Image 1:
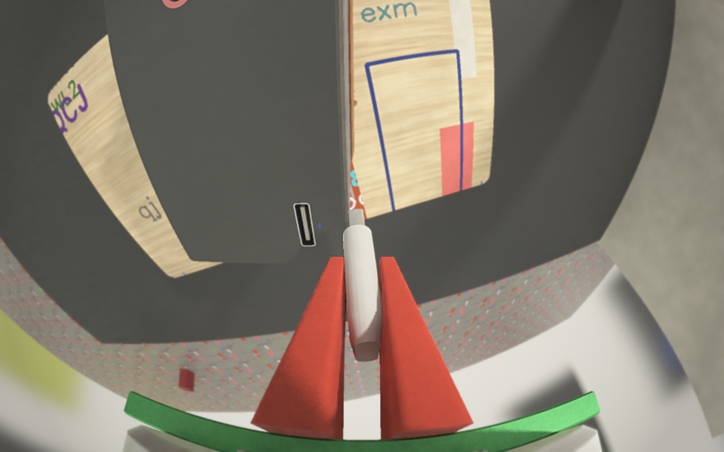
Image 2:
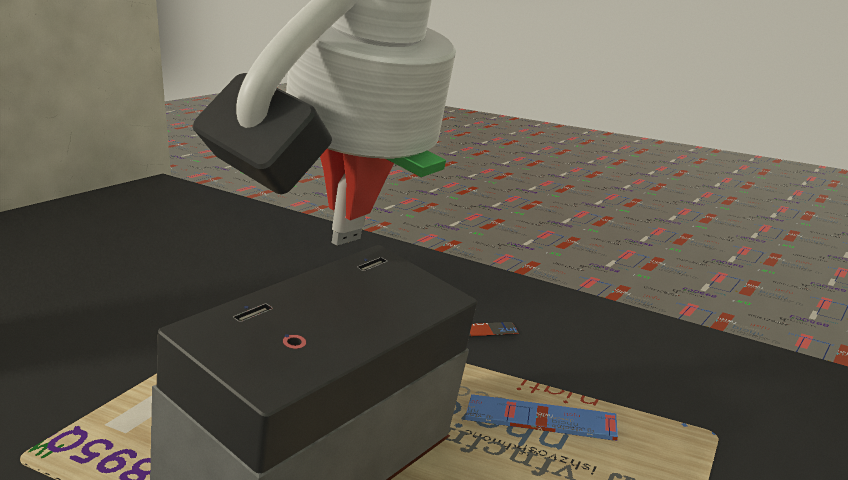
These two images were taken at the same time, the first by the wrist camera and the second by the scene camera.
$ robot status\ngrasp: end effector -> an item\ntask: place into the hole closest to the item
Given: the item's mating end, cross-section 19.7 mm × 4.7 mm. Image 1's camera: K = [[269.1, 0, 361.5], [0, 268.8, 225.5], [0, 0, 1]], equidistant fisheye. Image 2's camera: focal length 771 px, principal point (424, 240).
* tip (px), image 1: (355, 231)
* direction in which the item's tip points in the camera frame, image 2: [-0.17, 0.91, 0.37]
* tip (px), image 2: (346, 240)
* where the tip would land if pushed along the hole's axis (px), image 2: (344, 252)
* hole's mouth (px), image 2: (372, 264)
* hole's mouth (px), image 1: (305, 226)
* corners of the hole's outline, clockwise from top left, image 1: (294, 204), (308, 203), (314, 245), (302, 245)
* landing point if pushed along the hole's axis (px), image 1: (355, 217)
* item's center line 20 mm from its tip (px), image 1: (360, 281)
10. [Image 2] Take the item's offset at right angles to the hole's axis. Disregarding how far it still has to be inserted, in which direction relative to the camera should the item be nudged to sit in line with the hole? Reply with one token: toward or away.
toward
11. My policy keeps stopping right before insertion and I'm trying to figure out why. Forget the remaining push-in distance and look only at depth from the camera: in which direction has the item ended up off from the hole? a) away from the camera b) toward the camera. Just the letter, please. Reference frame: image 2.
a
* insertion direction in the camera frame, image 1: [-0.03, -0.66, 0.75]
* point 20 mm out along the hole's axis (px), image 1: (297, 268)
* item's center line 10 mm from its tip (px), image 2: (348, 224)
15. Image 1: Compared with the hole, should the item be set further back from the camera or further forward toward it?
Further back
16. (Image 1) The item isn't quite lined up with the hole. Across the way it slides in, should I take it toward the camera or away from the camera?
away
